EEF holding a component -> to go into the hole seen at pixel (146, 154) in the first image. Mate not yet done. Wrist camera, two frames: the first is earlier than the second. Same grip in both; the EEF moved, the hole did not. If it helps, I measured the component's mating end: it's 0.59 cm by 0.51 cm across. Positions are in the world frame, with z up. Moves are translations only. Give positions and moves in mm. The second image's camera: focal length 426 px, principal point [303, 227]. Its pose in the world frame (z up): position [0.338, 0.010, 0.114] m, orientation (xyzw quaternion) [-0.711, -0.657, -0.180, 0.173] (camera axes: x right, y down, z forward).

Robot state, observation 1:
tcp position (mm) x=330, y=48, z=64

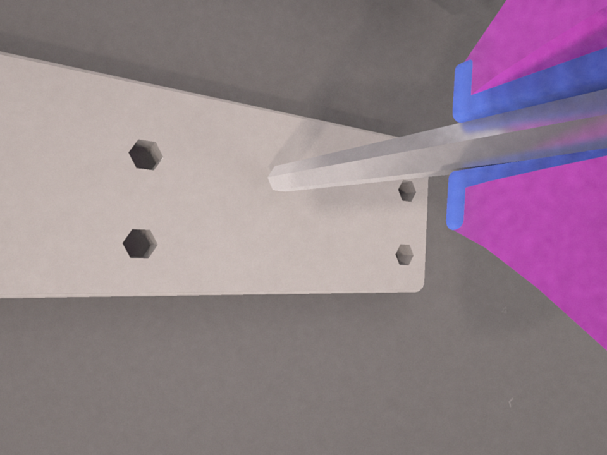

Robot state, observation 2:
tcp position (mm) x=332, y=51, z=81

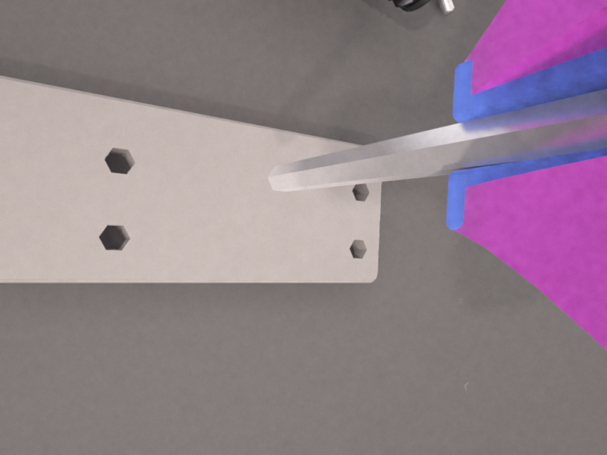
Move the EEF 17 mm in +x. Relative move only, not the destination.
x=17, y=0, z=0
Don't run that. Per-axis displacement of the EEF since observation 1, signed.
x=2, y=3, z=17
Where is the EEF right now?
x=332, y=51, z=81
